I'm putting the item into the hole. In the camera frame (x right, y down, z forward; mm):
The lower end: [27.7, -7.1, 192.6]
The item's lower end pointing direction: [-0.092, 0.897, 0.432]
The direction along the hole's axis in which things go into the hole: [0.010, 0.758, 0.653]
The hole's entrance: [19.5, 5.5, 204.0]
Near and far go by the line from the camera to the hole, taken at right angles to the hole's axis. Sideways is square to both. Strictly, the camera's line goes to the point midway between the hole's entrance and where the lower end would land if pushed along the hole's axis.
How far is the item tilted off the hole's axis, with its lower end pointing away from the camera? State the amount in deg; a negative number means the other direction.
-16

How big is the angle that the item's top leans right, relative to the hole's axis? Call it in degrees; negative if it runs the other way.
4

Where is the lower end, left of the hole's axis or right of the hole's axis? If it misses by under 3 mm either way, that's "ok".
right
